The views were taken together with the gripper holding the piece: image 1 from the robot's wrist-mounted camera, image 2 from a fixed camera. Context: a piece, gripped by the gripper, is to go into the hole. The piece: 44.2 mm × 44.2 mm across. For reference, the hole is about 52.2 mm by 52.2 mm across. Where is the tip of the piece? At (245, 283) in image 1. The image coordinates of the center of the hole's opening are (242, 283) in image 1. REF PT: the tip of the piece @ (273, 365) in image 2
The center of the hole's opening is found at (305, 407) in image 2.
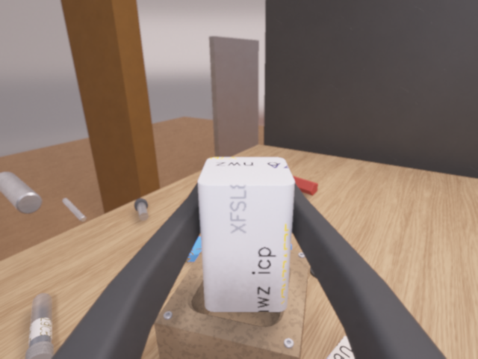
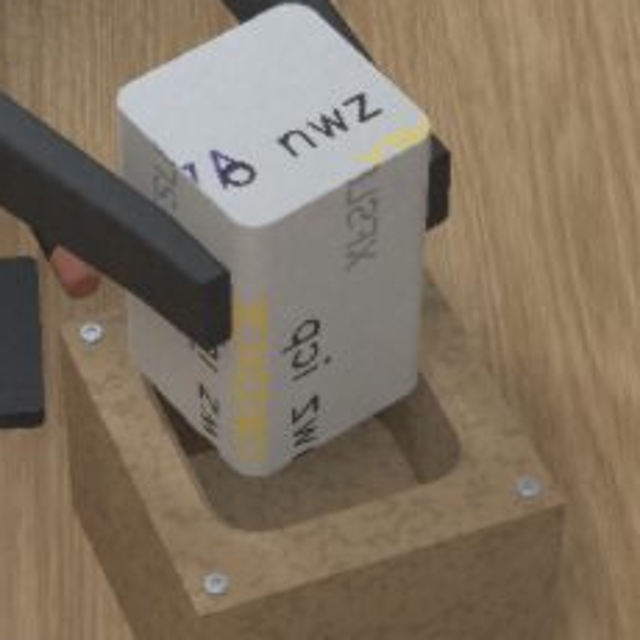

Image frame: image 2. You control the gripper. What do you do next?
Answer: Twist the piece 15° clockwise, as seen from its top. Shift the piece 6.3 mm right and 4.8 mm to the near side. Then guide it straight in.
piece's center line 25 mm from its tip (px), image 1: (245, 246)
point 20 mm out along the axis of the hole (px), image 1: (241, 256)
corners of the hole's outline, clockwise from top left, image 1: (217, 252), (289, 264), (277, 327), (185, 307)
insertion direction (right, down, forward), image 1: [0.01, 0.93, 0.36]
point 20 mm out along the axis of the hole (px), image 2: (304, 338)
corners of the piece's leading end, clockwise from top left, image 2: (118, 348), (295, 251), (429, 382), (250, 486)
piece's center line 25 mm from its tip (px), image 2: (273, 280)
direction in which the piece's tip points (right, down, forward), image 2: [0.00, 0.59, 0.80]
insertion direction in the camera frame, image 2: [0.01, 0.62, 0.78]
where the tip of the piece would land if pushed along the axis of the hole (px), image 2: (273, 389)
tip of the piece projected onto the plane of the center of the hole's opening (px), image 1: (245, 292)
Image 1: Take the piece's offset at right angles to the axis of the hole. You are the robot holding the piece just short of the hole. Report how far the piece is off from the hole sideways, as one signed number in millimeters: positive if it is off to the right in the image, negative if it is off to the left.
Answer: +2.1 mm
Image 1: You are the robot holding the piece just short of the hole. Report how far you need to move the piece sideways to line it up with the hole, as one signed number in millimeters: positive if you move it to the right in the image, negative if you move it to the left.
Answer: -2.1 mm
